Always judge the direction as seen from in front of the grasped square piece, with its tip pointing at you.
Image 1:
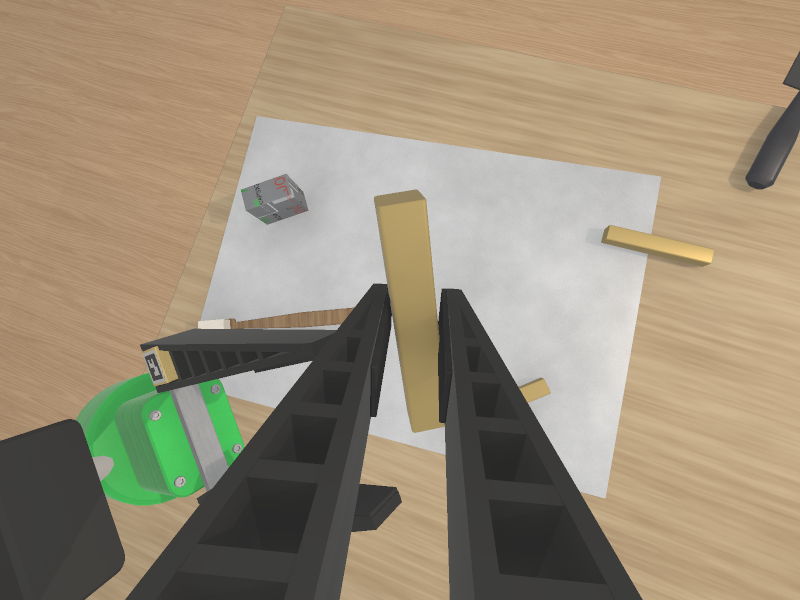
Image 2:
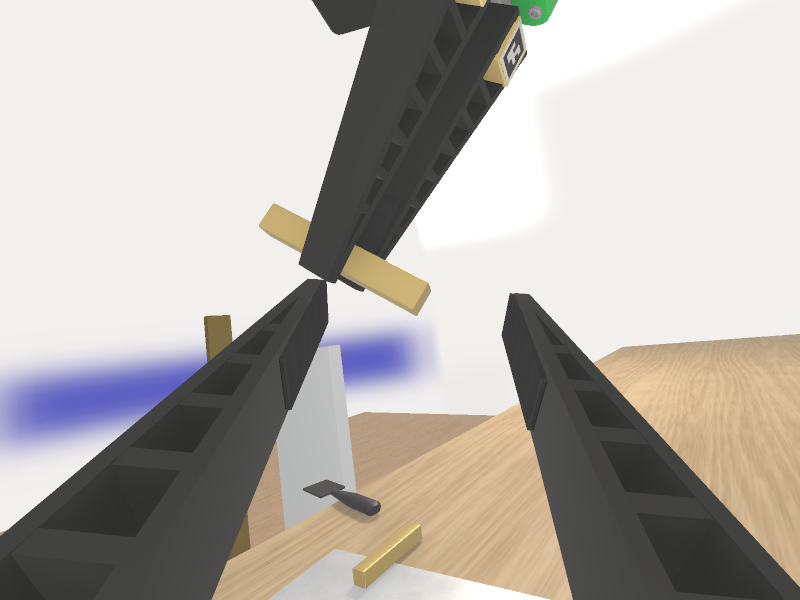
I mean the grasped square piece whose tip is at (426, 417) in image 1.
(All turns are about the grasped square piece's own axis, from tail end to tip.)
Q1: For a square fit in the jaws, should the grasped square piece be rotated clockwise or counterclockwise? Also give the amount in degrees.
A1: Counterclockwise, 13°

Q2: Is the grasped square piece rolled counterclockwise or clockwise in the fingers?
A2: Clockwise
